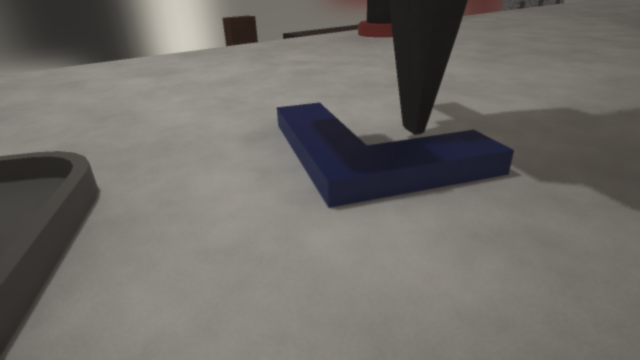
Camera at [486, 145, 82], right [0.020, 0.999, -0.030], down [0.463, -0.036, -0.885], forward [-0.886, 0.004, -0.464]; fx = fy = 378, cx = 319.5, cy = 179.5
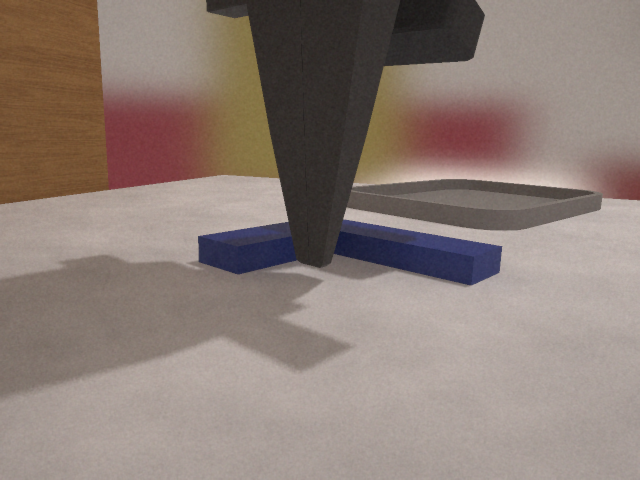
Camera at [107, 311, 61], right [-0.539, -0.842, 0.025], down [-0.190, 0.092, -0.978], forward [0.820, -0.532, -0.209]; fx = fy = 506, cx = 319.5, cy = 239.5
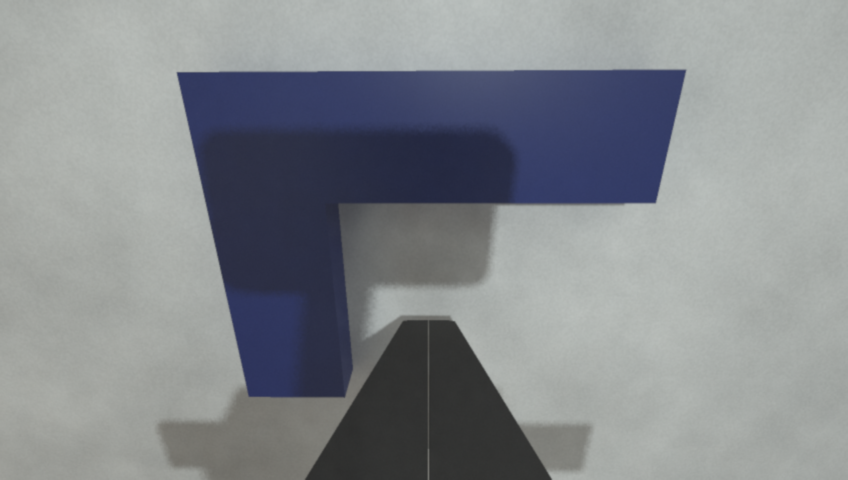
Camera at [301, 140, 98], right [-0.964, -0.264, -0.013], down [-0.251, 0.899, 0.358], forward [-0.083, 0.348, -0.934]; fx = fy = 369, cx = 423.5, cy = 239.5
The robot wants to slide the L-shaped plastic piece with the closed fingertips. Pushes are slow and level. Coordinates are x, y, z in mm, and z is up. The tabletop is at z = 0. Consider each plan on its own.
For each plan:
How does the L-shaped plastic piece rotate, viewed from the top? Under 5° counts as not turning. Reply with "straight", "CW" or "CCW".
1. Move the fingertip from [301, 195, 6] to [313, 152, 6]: straight
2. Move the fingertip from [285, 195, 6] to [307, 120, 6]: CCW
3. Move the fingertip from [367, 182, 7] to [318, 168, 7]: straight
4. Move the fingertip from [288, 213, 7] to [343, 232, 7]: CW
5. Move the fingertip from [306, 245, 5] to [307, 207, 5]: straight
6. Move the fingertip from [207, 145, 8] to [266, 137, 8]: CCW
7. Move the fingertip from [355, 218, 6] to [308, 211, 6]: CCW
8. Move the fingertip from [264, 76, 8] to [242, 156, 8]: CW
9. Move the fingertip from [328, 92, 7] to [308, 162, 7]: straight
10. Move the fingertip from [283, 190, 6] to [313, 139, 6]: CCW
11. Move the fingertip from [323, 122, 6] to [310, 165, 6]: straight
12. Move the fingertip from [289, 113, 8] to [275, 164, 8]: CW
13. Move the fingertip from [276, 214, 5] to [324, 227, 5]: CW
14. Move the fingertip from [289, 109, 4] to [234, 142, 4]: CW
